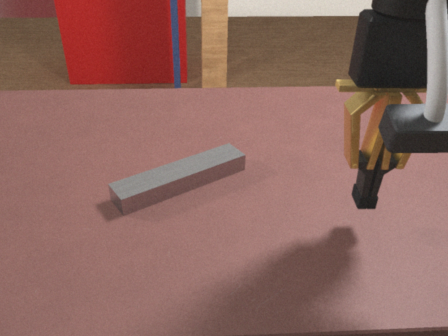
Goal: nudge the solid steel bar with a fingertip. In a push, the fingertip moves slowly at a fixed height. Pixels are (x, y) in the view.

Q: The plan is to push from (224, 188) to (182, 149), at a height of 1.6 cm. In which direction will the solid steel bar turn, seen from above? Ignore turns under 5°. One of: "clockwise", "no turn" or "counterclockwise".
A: counterclockwise
